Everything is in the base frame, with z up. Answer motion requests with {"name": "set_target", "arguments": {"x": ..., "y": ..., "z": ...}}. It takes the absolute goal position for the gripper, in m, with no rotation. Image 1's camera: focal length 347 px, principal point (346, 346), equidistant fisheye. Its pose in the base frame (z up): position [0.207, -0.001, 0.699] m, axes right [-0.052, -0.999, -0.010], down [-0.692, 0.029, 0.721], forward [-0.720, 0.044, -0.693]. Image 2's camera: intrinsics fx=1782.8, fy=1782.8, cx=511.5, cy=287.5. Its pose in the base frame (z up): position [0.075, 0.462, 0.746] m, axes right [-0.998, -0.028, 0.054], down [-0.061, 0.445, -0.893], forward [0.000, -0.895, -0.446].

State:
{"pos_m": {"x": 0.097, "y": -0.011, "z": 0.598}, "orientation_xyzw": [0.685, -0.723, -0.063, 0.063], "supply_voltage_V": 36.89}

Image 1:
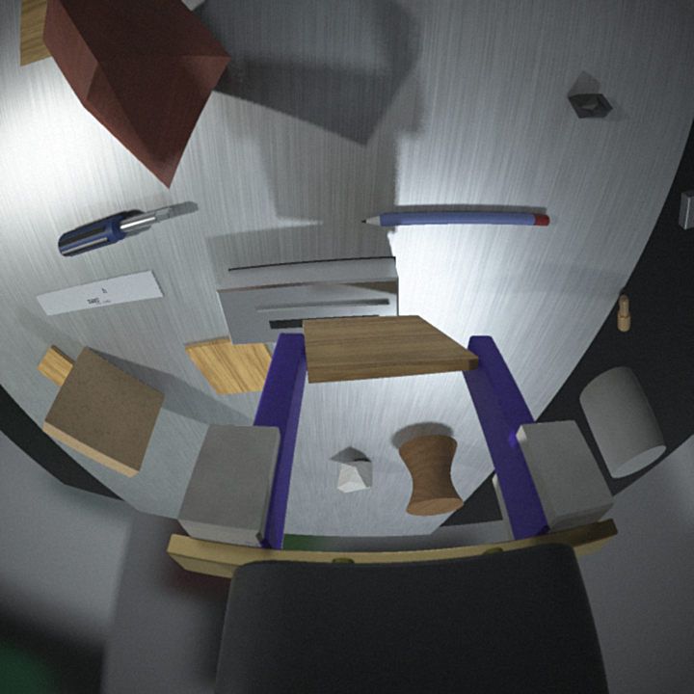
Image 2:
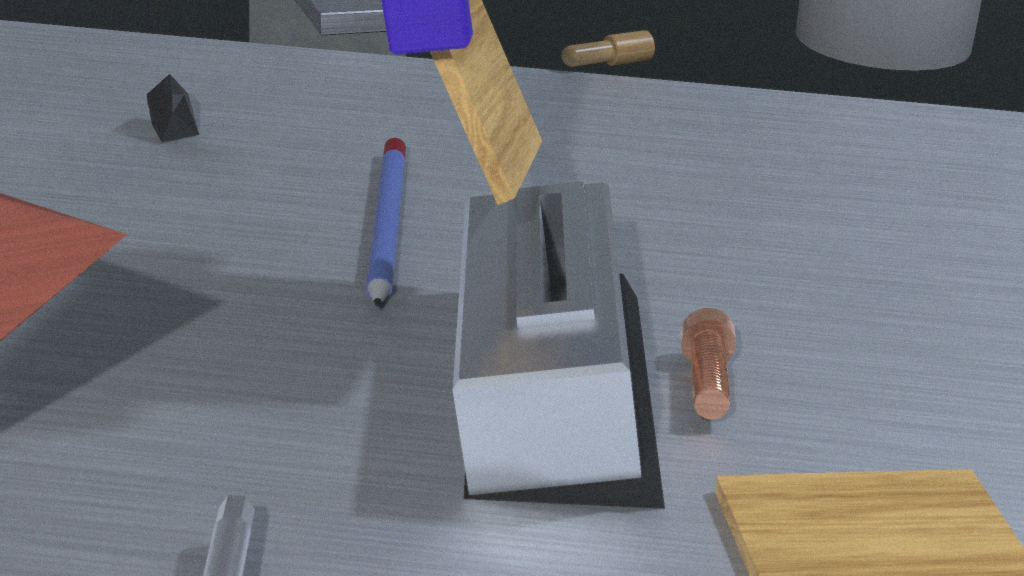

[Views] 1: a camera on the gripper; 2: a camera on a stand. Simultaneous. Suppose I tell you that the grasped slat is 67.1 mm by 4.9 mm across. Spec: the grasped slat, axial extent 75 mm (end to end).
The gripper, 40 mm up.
{"name": "set_target", "arguments": {"x": 0.097, "y": -0.011, "z": 0.638}}
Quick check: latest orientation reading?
[0.685, -0.723, -0.063, 0.063]
